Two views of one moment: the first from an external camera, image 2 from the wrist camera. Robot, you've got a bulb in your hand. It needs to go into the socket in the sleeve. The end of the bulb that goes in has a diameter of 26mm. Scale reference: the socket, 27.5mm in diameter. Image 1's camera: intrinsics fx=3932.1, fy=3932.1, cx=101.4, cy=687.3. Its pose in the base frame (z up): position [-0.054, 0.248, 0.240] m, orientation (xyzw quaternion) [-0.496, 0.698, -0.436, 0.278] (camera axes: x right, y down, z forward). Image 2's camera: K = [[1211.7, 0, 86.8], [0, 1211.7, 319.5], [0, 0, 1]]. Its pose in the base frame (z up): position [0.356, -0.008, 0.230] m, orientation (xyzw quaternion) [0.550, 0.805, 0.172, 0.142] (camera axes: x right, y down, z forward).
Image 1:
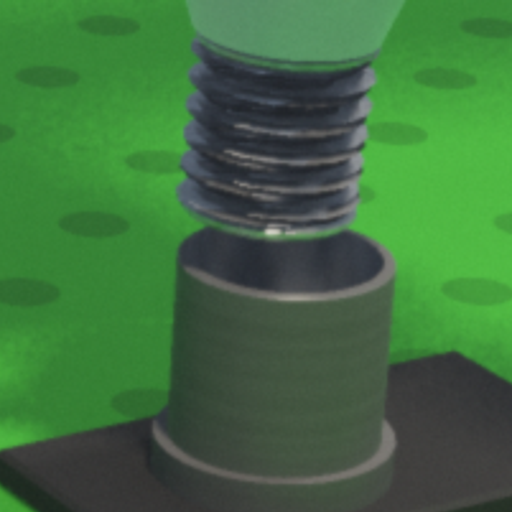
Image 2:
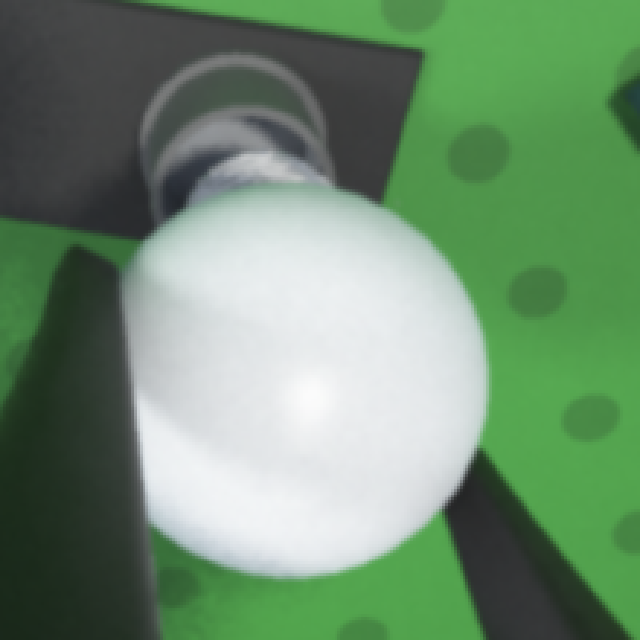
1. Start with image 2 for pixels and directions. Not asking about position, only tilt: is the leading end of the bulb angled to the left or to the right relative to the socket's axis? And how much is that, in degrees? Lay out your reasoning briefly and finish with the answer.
Leading end at (260, 223)
50 mm back along its center line: (280, 359)
If it were straight, that would be at (295, 367)
The difference has a component of 13.4 px to the left
At about 8.07 px/mm, that's 13.4 / 8.07 = 1.7 mm
Its back end leans asin(1.7 / 50) = 2° that way, so its leading end points to the right
So: 2° right
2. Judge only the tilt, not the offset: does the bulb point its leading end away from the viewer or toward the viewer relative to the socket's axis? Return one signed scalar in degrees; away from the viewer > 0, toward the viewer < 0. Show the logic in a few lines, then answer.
Leading end at (260, 223)
50 mm back along its center line: (280, 359)
If it were straight, that would be at (295, 367)
The difference has a component of 11.2 px toward the viewer
At about 7.03 px/mm, that's 11.2 / 7.03 = 1.6 mm
Its back end leans asin(1.6 / 50) = 2° that way, so its leading end points away from the viewer
So: 2
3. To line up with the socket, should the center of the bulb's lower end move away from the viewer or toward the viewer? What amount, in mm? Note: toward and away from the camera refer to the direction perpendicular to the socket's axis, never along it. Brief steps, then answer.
Image 2: leading end at (260, 223), socket at (243, 196)
Image 1: leading end at (266, 210), socket at (286, 256)
Let g be the gap along the axis, d the offset away from image 2's camera, and s the offset to the right in image 2
s ≈ 1.7 mm
In image 2 it looks 4.9 mm out along the axis: 0.35 g + 0.94 d - 0.01 s = 4.9
In image 1 it looks 6.1 mm out along the axis: 0.93 g + 0.18 d - 0.32 s = 6.1
Solving: g = 6.6 mm, d = 2.8 mm
So: 2.8 mm toward
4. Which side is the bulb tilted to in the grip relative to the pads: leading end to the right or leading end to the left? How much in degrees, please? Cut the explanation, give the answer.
5° right
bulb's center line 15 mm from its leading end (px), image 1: (278, 107)
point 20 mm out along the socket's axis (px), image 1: (296, 120)
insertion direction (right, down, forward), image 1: [-0.05, 0.88, 0.47]
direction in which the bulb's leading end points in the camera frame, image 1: [-0.09, 0.89, 0.46]
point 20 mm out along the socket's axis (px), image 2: (253, 241)
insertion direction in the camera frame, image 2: [0.04, -0.43, 0.90]
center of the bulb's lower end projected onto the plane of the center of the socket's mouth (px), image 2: (257, 209)
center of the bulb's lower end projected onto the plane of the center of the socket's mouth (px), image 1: (263, 255)
